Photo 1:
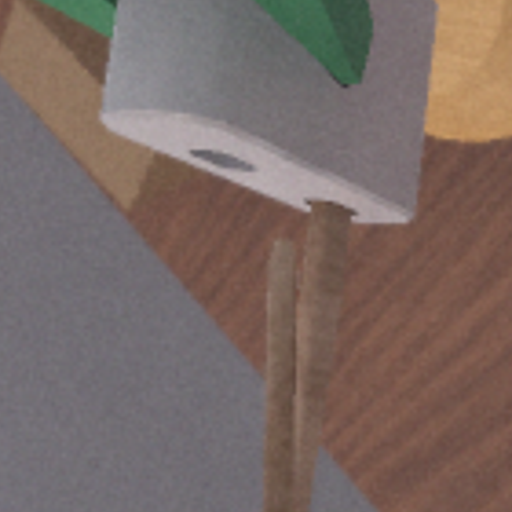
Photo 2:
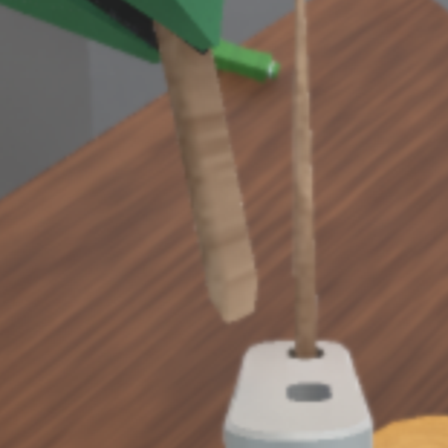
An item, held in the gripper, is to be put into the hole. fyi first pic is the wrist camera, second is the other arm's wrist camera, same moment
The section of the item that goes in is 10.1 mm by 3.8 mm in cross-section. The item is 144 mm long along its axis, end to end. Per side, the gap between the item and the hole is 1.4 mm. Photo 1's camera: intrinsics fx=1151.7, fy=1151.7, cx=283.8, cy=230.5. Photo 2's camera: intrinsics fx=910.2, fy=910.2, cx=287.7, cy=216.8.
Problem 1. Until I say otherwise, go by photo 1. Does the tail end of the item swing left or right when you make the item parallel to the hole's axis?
Left
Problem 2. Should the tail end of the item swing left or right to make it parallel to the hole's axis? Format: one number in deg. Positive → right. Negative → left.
-5.6
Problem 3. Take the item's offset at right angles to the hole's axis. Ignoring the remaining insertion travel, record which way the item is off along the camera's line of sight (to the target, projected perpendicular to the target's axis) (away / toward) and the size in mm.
Toward, 3.8 mm
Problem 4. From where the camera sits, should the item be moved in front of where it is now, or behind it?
behind
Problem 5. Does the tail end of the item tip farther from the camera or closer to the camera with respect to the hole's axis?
Closer
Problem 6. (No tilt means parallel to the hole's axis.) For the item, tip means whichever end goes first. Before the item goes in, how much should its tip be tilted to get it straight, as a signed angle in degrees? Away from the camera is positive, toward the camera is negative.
-9.3°
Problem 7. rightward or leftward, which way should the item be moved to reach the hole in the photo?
leftward
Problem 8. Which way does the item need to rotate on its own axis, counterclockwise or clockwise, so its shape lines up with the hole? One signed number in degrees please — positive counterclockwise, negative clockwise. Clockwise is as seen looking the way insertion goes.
29.5
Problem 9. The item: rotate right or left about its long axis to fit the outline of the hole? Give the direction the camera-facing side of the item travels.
Left
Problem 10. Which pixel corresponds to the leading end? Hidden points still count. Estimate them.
[283, 245]
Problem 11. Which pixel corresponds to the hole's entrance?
[224, 160]
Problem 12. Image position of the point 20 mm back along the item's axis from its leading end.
[280, 392]
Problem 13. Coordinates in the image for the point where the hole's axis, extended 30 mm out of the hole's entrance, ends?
[195, 374]
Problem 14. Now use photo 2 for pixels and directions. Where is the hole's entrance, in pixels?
[308, 391]
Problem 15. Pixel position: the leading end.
[239, 315]
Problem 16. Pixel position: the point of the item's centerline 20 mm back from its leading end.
[213, 184]
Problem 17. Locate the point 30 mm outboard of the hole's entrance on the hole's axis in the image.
[305, 188]
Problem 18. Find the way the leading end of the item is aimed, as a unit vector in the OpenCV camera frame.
[0.19, 0.98, 0.11]
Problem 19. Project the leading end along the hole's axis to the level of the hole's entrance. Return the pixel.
[241, 390]
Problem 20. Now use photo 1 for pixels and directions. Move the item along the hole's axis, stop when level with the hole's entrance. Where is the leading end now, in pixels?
[293, 164]
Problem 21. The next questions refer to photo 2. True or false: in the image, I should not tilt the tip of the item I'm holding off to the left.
False
